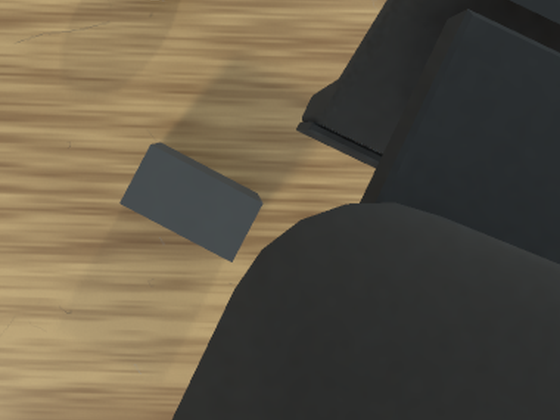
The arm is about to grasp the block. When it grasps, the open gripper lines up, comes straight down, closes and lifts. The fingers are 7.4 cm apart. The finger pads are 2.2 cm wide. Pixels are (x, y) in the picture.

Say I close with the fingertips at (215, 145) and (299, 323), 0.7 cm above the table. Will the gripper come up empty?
Yes.
